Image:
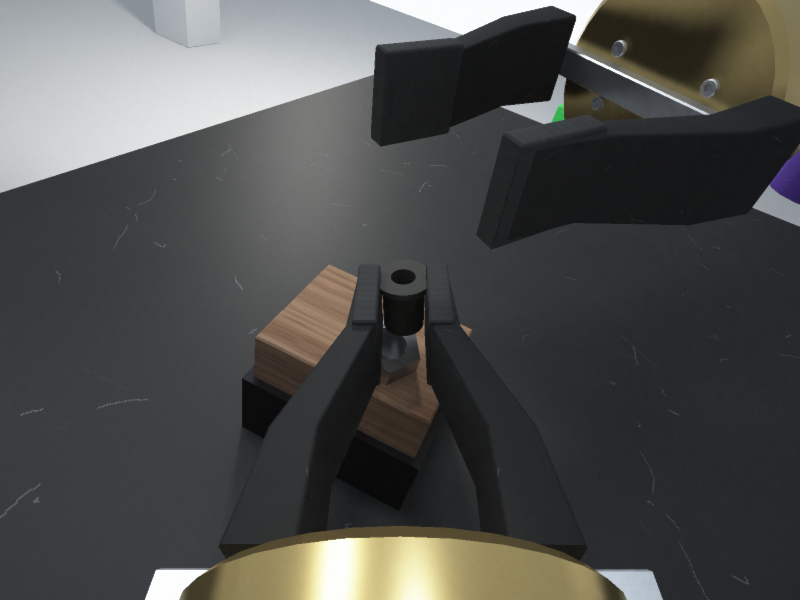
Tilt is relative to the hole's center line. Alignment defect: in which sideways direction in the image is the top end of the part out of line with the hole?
Left
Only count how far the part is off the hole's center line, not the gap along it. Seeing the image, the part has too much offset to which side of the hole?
The right
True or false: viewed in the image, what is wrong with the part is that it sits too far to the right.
True
